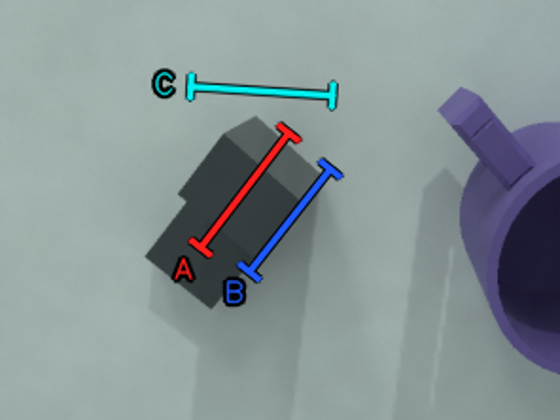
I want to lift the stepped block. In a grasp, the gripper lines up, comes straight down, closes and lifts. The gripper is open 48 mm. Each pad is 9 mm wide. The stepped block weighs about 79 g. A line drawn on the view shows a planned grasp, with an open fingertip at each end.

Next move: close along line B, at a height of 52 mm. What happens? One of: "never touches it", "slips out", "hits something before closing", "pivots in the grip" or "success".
success
